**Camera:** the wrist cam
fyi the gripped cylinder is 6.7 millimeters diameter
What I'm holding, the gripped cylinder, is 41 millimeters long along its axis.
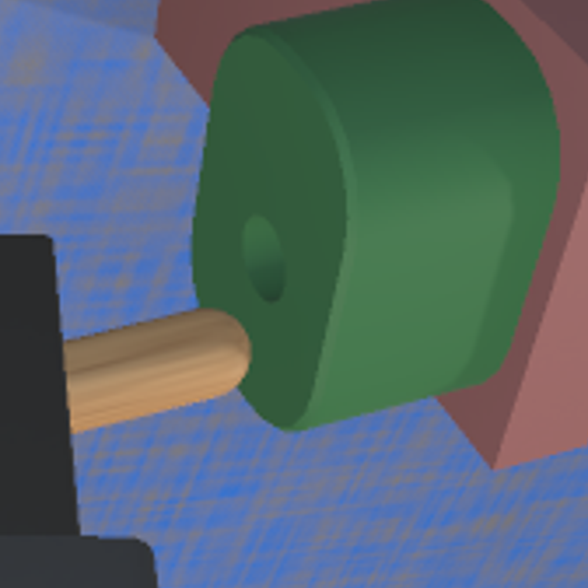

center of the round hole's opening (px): (263, 258)
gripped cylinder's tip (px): (244, 343)
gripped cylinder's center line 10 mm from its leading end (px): (121, 374)
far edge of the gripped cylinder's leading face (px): (236, 344)
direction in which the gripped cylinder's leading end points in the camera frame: [0.94, -0.24, 0.23]
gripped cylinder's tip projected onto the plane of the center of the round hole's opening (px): (317, 325)
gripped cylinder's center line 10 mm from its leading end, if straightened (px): (121, 374)

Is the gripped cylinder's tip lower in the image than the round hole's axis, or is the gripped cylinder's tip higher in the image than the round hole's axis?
lower

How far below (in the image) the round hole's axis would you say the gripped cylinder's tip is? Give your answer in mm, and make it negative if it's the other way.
5.9

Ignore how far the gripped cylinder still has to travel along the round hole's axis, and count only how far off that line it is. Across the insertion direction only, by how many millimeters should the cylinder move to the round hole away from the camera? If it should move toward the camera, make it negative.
+6.3 mm

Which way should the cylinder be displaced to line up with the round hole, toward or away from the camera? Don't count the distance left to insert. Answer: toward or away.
away
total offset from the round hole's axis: 8.6 mm
